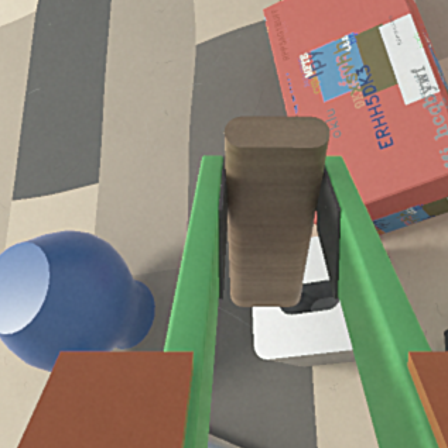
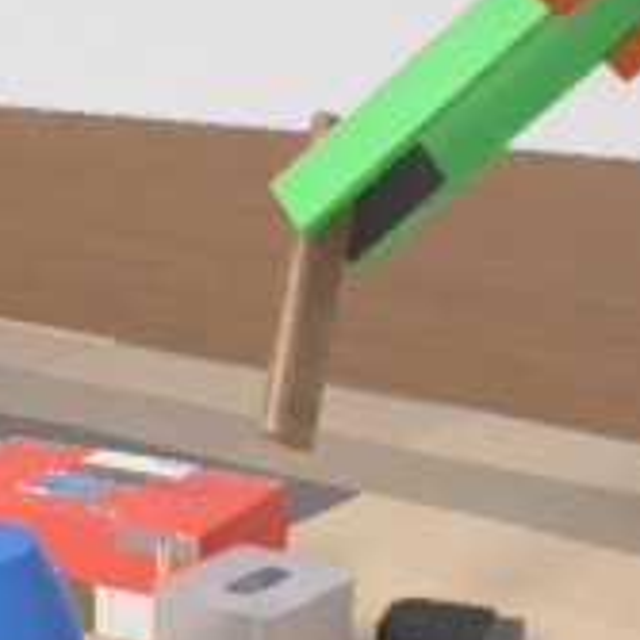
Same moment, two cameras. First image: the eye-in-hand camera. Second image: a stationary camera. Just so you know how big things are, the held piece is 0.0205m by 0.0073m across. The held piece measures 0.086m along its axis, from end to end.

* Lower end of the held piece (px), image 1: (265, 294)
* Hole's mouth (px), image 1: (308, 297)
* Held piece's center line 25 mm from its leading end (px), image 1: (268, 260)
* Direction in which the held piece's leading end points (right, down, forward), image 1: [-0.01, 0.60, 0.80]
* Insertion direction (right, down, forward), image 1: [0.47, 0.40, 0.79]
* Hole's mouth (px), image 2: (257, 581)
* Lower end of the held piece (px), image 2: (285, 442)
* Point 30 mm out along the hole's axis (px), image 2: (260, 473)
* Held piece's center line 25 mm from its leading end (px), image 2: (301, 349)
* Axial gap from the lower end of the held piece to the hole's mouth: 38.9 mm
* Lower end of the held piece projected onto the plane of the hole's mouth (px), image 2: (282, 583)
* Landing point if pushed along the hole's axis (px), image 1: (317, 314)

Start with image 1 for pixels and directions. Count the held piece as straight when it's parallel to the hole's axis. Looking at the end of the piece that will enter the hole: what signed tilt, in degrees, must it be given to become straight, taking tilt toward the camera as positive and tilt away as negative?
22.4°

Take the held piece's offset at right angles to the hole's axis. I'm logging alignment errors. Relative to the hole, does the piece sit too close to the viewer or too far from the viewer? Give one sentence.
It sits too close to the viewer.

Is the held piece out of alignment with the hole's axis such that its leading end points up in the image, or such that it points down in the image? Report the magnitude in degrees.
20.4° down

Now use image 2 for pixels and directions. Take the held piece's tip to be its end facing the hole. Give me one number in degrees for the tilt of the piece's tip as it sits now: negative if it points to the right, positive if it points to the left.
+8.1°
